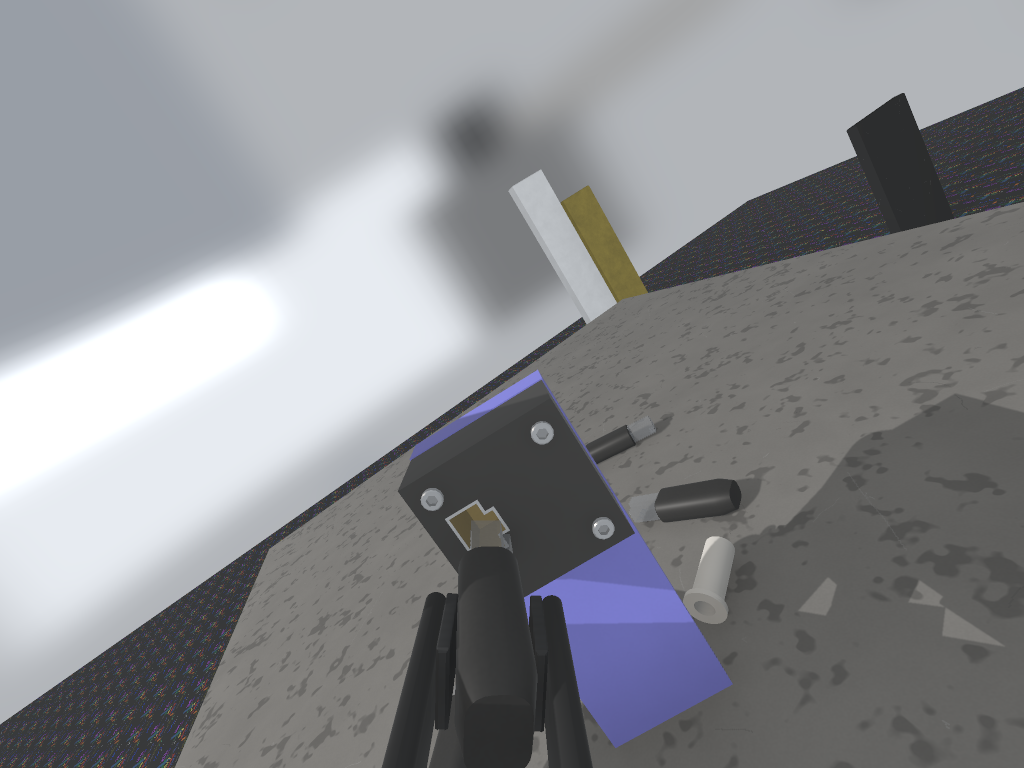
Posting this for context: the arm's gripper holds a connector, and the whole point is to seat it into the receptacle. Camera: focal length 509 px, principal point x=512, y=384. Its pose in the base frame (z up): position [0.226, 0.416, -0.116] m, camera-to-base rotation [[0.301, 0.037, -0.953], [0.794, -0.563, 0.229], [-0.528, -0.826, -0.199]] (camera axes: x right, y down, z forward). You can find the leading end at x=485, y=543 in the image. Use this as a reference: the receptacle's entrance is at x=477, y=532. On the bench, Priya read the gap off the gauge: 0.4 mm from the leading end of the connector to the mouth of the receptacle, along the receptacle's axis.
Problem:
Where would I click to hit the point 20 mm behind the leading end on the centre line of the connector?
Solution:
x=488, y=598
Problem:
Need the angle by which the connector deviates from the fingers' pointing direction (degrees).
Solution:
5°
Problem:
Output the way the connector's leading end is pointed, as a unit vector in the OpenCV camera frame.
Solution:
[-0.09, -0.21, 0.97]
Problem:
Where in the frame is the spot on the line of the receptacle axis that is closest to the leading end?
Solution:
x=477, y=533
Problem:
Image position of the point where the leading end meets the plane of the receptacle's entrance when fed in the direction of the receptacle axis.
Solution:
x=485, y=542
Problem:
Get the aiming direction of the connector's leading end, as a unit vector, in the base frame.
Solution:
[-0.96, 0.27, 0.02]
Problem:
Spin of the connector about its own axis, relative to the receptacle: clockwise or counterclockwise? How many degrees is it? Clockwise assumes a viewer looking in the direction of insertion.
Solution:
clockwise, 34°
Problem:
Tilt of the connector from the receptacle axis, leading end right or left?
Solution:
left
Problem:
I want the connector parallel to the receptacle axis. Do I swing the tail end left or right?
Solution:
left
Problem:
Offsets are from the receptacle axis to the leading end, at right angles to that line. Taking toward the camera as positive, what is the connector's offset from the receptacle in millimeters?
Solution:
-2.5 mm
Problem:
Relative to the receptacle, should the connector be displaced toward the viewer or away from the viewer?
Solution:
Toward the viewer
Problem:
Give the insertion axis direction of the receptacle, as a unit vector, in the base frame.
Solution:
[-0.95, 0.31, 0.00]
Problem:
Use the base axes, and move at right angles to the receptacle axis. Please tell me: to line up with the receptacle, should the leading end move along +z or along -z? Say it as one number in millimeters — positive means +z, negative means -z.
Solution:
3.1
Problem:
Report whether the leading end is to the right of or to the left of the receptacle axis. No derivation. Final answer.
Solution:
right
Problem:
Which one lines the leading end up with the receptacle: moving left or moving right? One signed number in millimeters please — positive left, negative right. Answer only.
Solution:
1.8
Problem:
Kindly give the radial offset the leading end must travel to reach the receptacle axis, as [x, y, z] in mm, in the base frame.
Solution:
[0.0, -0.1, 3.1]
